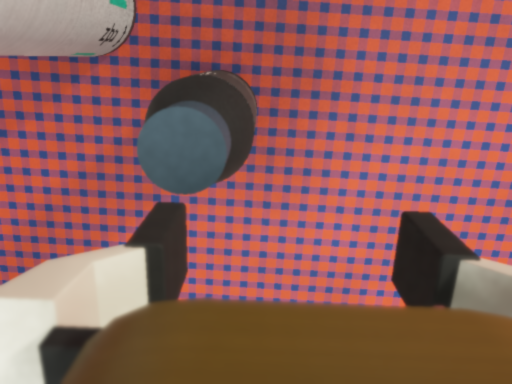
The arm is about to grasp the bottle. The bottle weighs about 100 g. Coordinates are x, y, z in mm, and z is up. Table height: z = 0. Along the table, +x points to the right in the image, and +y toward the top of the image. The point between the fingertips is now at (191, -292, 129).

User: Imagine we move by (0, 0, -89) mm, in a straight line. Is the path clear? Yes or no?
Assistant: No

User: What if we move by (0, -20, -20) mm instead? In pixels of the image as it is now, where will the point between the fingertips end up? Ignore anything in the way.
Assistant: (286, 269)

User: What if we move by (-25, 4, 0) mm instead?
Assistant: (207, 229)

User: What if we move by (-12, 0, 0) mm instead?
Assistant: (251, 243)

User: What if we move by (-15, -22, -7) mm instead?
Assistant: (242, 293)

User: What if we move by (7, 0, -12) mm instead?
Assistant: (309, 228)

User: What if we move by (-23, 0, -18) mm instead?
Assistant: (219, 219)

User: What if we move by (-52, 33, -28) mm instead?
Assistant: (136, 116)

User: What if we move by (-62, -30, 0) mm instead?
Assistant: (96, 326)
